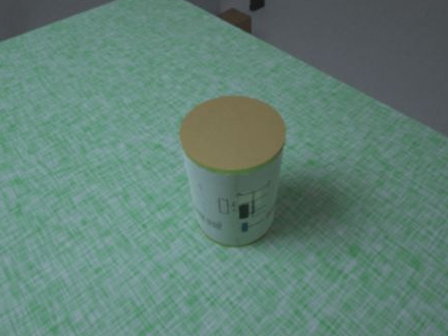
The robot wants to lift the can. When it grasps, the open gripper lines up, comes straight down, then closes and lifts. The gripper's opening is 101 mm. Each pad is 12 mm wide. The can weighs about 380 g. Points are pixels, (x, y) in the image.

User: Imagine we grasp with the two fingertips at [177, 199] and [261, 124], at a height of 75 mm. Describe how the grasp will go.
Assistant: It's held firmly, and lifts cleanly.
